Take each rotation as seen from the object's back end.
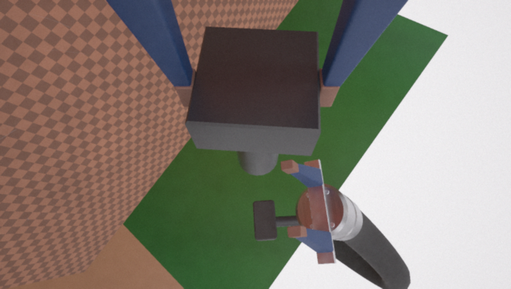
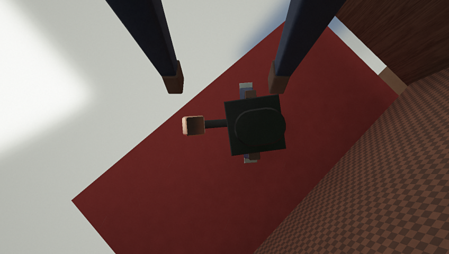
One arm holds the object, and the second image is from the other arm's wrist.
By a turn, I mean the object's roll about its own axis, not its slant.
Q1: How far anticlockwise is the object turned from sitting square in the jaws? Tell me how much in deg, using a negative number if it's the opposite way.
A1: -4
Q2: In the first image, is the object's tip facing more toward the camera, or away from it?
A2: Away
